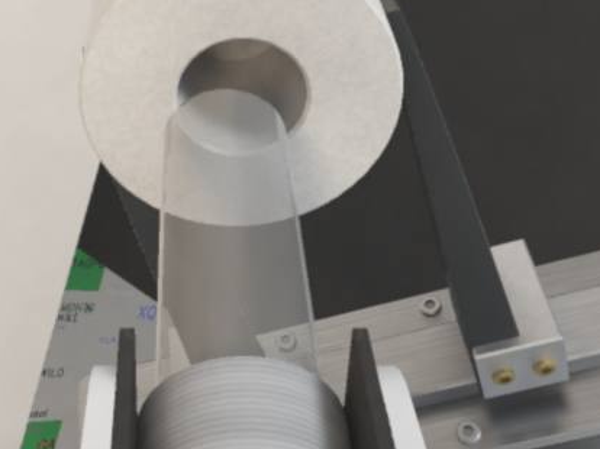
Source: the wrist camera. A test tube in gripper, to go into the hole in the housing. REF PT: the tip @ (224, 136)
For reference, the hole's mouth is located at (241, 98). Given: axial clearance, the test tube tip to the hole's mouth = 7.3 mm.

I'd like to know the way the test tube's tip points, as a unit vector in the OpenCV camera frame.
[0.00, -0.53, 0.85]
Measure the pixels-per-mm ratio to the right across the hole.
7.5
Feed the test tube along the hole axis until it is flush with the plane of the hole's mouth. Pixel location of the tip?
(222, 106)
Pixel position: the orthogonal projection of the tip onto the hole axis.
(244, 128)
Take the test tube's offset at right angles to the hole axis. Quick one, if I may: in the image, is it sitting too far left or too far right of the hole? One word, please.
left
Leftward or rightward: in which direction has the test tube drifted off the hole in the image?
Leftward
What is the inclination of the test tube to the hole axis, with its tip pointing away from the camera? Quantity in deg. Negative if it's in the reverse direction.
-2
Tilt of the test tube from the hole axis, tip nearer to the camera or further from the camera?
Nearer
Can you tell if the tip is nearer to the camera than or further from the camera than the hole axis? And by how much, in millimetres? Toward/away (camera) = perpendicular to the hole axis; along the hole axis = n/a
Further, 0.9 mm
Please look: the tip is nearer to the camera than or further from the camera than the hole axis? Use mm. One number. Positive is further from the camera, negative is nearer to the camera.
0.9
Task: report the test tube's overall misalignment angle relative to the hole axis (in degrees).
2 deg
